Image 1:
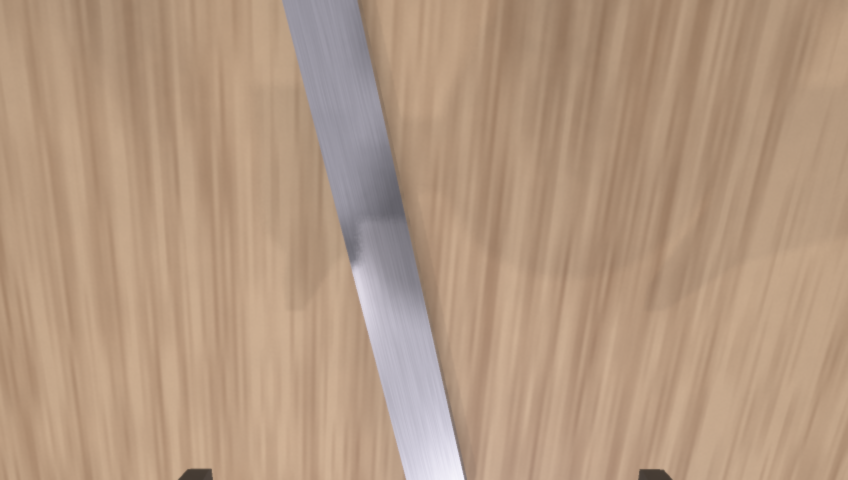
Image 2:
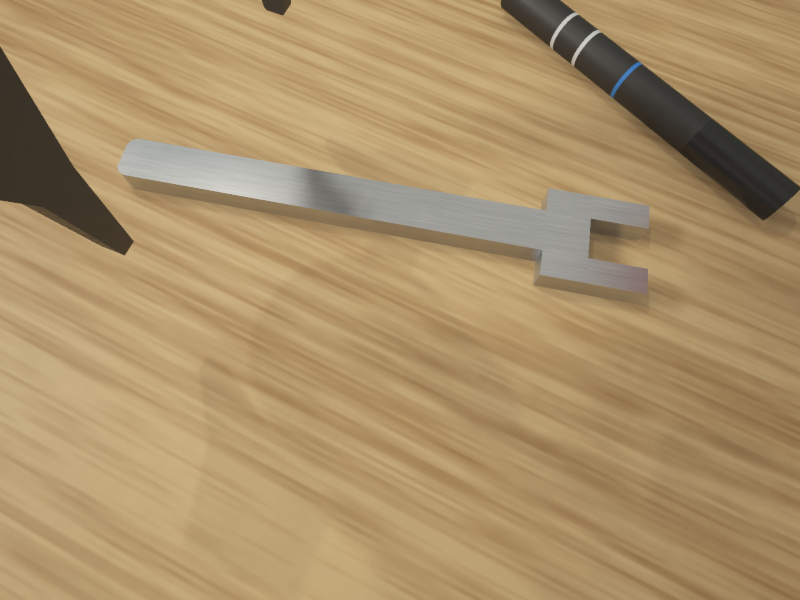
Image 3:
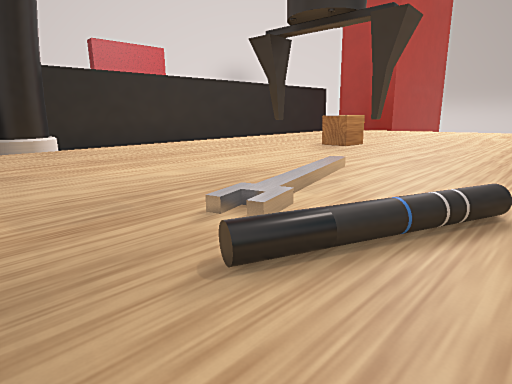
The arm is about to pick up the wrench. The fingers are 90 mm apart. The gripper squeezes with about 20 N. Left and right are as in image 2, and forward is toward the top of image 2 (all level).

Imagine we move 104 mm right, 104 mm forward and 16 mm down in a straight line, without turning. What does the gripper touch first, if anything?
Nothing
